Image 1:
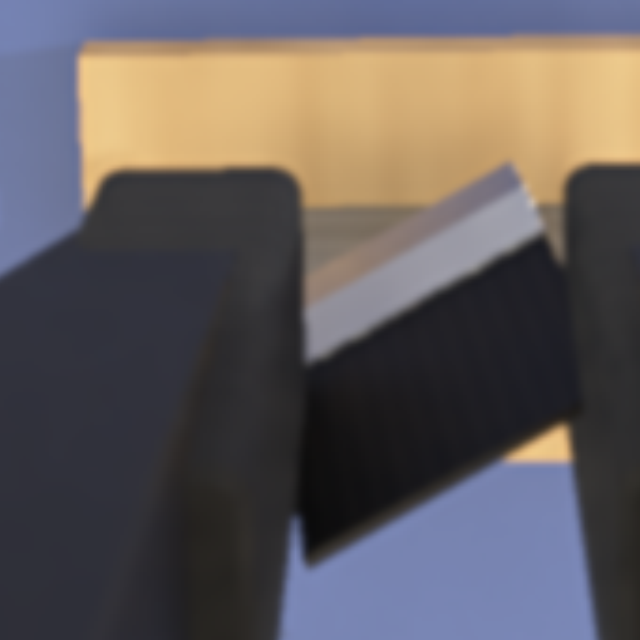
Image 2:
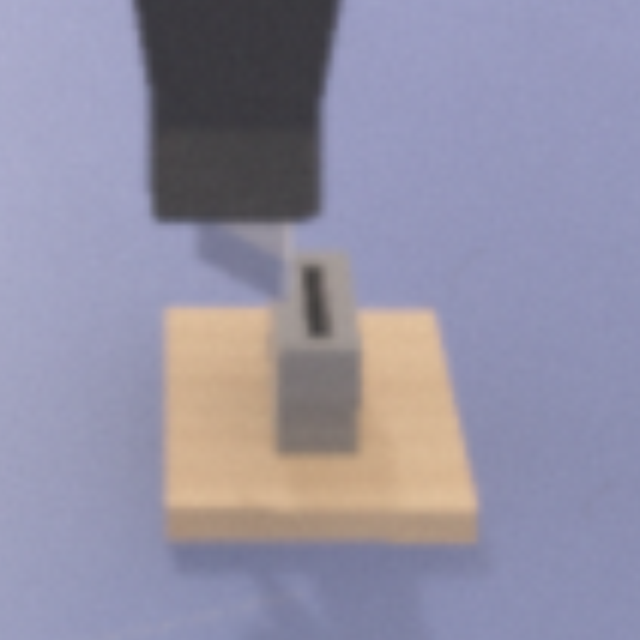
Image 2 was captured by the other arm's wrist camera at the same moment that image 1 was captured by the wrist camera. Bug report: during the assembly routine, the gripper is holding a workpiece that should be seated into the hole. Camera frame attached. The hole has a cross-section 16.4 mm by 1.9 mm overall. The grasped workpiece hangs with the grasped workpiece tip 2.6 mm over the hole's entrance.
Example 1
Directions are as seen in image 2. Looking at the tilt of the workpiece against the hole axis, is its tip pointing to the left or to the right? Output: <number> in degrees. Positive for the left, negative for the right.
0

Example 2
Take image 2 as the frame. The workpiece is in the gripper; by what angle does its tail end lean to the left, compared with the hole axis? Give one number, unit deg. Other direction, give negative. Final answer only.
0

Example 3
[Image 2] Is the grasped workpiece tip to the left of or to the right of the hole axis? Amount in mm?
Left, 6.6 mm

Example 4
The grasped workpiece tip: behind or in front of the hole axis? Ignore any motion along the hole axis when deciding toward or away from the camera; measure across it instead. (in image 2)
In front

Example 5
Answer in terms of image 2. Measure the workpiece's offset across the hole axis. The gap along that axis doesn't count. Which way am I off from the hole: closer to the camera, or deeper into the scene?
Closer to the camera.

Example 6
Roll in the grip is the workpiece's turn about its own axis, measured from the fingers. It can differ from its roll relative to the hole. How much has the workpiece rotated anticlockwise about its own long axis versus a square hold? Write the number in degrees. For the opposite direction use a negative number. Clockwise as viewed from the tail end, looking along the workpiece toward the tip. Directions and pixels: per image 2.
+28

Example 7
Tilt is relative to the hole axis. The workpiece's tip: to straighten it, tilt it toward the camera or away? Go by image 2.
Away, by 7°.

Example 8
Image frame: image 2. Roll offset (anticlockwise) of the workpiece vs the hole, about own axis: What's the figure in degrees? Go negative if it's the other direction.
+28

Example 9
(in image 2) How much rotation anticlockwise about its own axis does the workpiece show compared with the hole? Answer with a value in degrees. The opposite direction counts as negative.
+28
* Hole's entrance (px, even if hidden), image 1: (423, 331)
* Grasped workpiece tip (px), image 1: (392, 236)
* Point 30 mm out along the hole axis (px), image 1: (423, 617)
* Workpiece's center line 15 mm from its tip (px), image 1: (426, 353)
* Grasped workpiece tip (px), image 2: (241, 278)
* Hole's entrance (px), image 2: (315, 299)
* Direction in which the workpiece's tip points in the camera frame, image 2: [-0.02, 0.93, 0.36]
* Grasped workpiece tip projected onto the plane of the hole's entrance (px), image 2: (240, 305)
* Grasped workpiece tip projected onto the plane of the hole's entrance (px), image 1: (393, 219)
